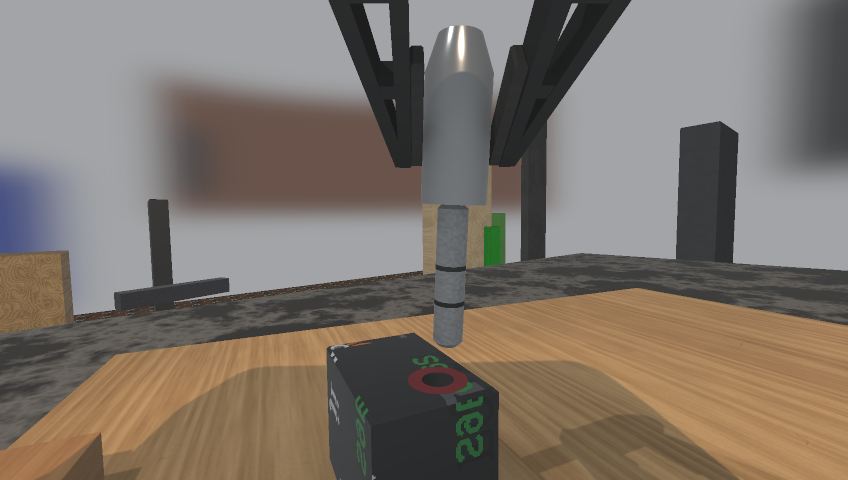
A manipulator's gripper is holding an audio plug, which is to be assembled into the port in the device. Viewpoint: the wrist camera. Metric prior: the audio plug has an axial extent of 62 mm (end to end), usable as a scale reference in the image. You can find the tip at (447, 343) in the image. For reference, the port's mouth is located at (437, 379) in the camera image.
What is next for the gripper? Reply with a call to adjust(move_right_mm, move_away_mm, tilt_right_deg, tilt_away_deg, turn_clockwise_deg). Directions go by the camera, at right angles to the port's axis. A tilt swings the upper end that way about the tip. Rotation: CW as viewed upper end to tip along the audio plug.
adjust(-2.1, -3.8, -3, 4, 0)

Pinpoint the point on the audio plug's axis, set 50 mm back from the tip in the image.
(457, 101)

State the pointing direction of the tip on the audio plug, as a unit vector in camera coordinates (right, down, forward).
[-0.03, 0.99, 0.14]

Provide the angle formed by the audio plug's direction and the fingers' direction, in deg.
53°

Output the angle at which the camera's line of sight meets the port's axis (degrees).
65°

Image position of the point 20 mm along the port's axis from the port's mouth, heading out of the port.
(436, 283)

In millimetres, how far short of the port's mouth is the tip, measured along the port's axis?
6.3 mm

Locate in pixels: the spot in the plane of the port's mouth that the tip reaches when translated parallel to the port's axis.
(447, 371)

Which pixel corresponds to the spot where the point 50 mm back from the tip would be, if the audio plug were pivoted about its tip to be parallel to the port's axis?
(445, 106)

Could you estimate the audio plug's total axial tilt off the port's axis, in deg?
5°
